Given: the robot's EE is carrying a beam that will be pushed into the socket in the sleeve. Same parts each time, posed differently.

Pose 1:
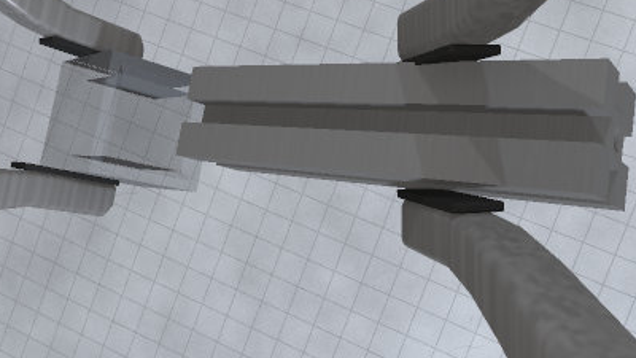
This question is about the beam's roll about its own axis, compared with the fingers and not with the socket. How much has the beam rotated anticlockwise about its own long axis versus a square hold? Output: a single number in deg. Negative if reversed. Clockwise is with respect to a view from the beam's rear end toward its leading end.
-13.3

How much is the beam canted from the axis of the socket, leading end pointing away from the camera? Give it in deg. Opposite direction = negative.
-11.6

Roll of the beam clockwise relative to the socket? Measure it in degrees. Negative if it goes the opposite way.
0.1

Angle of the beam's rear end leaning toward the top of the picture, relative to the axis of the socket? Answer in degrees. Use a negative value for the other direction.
-4.0

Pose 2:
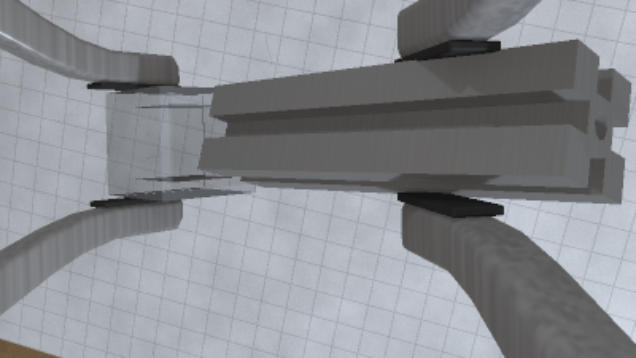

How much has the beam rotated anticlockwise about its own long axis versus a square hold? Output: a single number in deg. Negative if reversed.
-16.3

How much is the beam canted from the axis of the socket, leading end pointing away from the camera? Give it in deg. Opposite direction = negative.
-2.4

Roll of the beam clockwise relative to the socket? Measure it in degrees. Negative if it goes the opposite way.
16.3

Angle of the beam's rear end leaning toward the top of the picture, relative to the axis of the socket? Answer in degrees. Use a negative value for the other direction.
0.6

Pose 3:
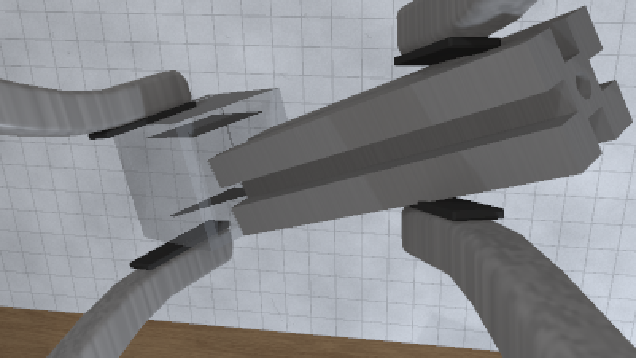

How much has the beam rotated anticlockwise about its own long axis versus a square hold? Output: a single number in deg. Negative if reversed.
21.3

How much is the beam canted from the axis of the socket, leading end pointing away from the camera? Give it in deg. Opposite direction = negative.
3.0

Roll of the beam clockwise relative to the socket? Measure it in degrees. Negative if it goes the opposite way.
-4.6

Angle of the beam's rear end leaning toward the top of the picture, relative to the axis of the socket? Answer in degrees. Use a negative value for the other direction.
11.3

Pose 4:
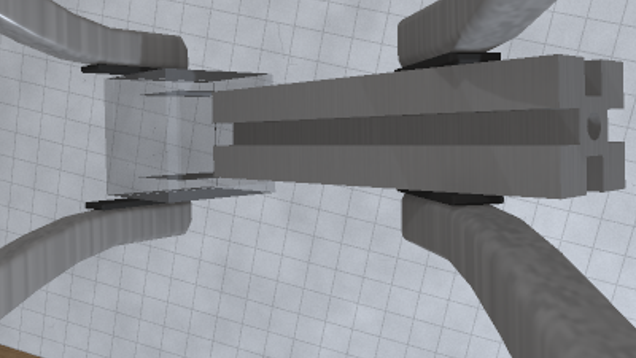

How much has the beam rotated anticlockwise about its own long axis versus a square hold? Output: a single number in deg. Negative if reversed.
0.0

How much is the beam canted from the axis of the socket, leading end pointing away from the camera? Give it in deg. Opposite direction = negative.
0.0

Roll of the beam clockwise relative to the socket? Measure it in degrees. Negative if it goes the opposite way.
0.0

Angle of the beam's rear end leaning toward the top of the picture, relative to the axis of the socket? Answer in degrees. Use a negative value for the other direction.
0.0

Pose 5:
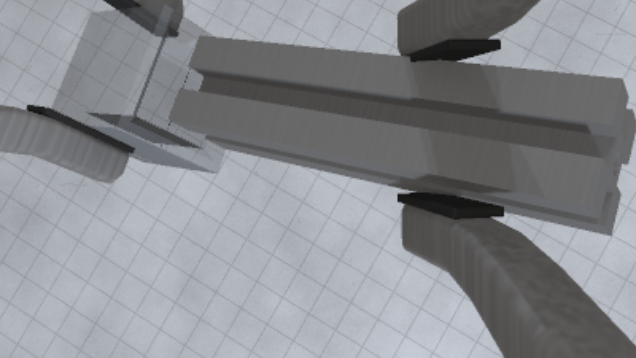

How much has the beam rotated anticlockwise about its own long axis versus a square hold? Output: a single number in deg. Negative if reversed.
-20.4

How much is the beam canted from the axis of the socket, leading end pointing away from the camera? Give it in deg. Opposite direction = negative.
-7.7

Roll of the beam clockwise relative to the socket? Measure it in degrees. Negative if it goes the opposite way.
-1.3

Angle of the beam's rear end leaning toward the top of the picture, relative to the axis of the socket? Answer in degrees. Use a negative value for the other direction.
-5.6

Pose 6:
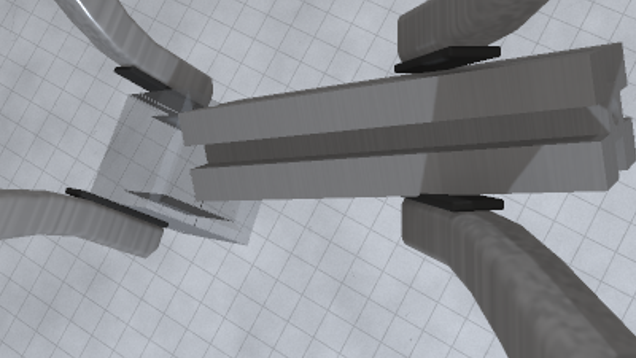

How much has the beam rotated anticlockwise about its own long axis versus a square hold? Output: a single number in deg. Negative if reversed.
10.4

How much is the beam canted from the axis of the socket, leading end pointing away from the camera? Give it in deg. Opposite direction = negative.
-10.5

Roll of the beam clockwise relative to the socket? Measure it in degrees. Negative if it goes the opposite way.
-34.6

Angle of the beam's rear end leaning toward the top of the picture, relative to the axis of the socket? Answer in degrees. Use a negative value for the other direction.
4.3

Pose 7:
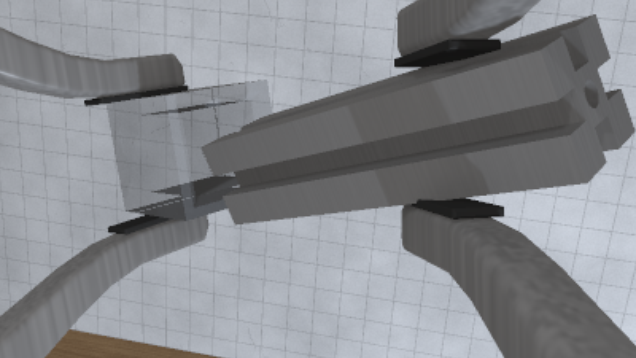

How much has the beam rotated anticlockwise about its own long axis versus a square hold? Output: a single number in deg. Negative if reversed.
20.8

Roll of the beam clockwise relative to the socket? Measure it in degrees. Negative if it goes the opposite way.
-11.7

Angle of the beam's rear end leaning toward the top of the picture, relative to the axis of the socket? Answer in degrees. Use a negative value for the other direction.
8.7

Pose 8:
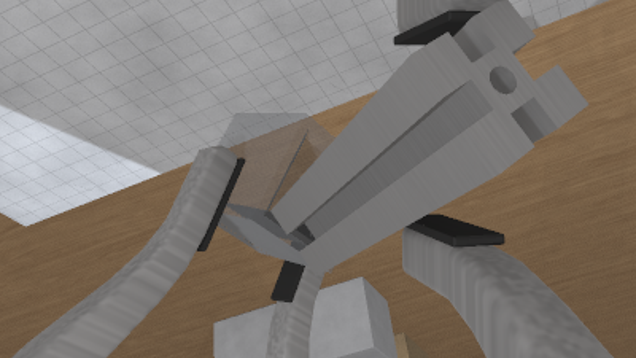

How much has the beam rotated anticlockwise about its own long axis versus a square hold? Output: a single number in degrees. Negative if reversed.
29.3

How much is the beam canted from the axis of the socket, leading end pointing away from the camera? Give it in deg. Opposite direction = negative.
26.2

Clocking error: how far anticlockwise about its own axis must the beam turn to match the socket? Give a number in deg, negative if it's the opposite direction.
30.5

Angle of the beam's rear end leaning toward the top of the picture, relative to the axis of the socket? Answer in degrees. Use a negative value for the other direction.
16.8
